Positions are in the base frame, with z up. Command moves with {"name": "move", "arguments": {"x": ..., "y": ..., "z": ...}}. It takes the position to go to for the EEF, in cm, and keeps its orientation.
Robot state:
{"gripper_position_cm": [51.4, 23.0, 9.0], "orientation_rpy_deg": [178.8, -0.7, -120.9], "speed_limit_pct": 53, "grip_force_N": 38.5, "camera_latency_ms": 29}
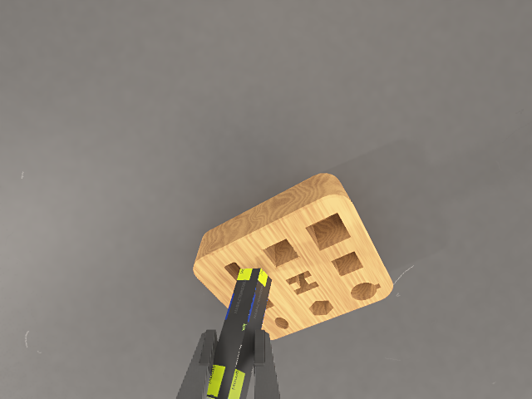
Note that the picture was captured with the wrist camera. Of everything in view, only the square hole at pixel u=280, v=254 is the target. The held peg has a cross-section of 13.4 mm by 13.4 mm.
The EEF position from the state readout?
[51.4, 23.0, 9.0]

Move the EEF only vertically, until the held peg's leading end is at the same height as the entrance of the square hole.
{"name": "move", "arguments": {"x": 51.4, "y": 23.0, "z": 8.4}}

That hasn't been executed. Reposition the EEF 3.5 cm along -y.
{"name": "move", "arguments": {"x": 51.4, "y": 19.5, "z": 9.0}}
